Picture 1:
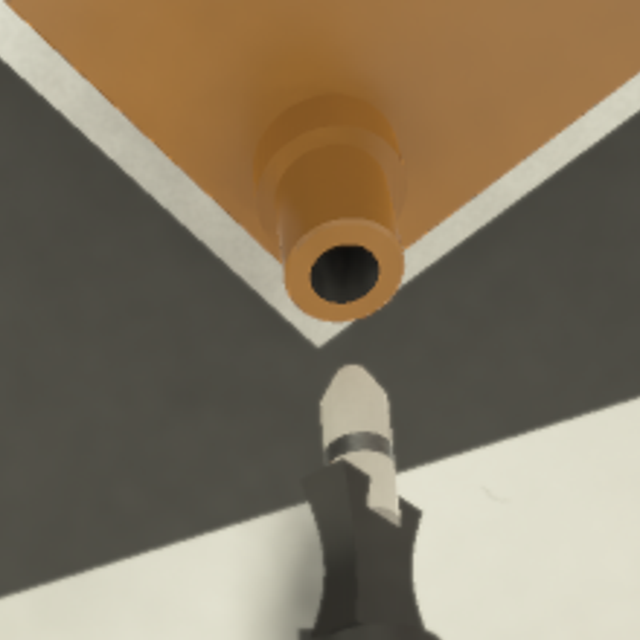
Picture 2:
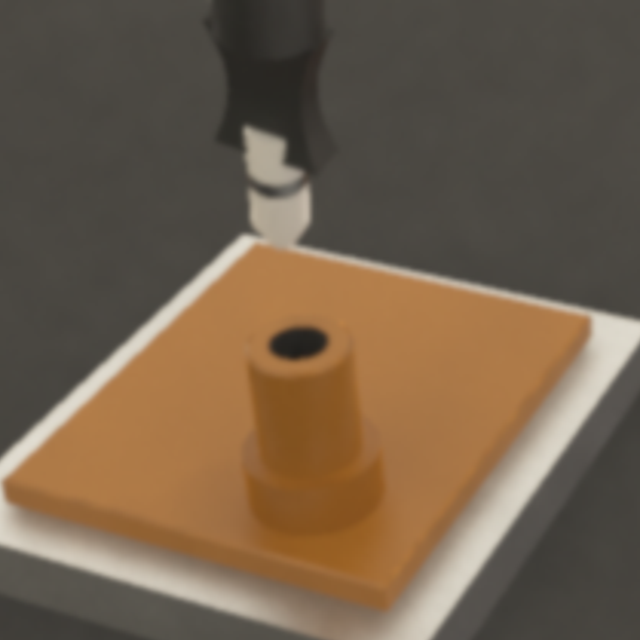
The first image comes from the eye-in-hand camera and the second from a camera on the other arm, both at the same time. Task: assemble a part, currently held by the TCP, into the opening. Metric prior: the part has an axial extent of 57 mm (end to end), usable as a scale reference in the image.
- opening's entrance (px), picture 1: (344, 274)
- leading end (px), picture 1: (351, 374)
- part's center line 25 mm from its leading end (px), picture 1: (373, 614)
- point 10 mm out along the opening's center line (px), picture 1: (355, 335)
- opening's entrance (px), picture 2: (298, 343)
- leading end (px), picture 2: (282, 240)
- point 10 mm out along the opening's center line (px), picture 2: (289, 266)
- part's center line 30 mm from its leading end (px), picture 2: (267, 13)
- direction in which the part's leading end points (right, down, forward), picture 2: [-0.06, 0.70, 0.71]
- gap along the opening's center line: 14.2 mm
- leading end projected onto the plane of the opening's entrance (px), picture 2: (295, 350)
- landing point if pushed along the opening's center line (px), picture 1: (336, 285)

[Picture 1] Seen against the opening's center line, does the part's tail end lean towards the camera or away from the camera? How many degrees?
away, 13°

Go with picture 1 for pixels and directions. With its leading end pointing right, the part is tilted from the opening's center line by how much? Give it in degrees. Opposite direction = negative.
3

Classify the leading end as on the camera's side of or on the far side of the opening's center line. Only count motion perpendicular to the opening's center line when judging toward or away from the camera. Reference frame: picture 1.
far side

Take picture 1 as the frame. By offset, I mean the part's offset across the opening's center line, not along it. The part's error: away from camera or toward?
Away from the camera.
